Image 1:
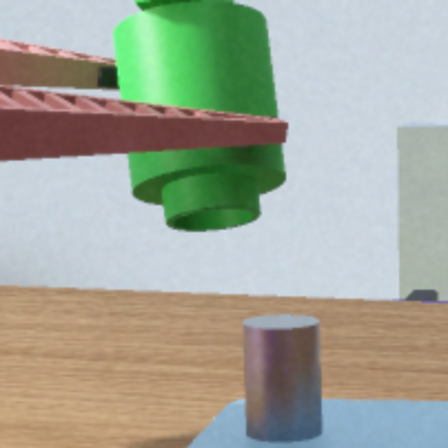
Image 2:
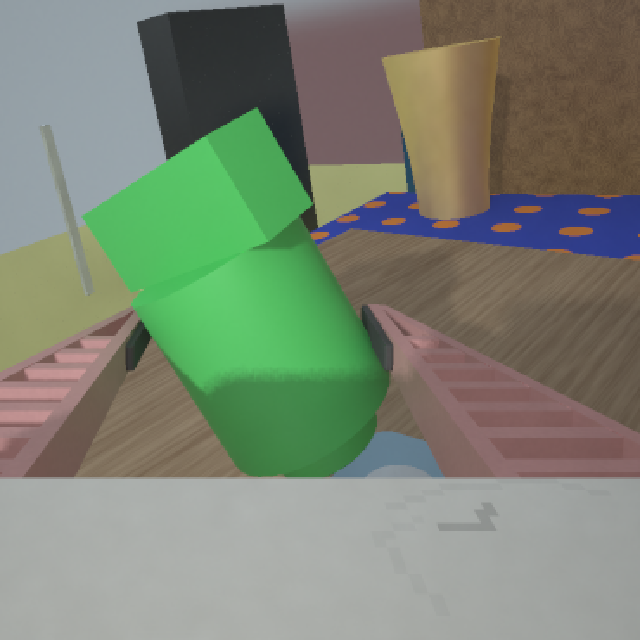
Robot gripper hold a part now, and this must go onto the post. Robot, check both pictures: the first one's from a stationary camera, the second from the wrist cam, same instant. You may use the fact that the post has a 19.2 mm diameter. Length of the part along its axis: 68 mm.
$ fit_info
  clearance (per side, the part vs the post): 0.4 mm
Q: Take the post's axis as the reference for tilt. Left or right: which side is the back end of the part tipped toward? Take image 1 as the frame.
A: Left
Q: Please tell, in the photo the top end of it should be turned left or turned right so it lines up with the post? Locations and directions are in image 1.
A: right
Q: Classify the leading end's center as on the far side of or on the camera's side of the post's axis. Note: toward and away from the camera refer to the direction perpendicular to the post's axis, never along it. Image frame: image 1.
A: Far side
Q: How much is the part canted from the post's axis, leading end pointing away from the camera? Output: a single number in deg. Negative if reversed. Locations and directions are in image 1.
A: -21
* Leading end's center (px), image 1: (213, 219)
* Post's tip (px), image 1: (281, 321)
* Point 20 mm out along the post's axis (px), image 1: (278, 240)
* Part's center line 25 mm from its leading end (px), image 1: (201, 120)
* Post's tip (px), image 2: (398, 491)
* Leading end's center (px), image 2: (328, 441)
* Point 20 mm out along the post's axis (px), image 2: (388, 420)
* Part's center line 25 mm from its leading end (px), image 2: (270, 346)
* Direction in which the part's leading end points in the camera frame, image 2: [0.51, 0.85, 0.14]
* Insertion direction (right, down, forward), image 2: [0.17, 0.95, 0.26]
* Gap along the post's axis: 24 mm
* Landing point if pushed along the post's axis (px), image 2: (343, 532)
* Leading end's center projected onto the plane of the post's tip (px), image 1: (217, 317)
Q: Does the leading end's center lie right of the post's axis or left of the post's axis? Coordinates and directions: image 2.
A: Left
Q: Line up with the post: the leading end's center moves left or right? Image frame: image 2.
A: Right
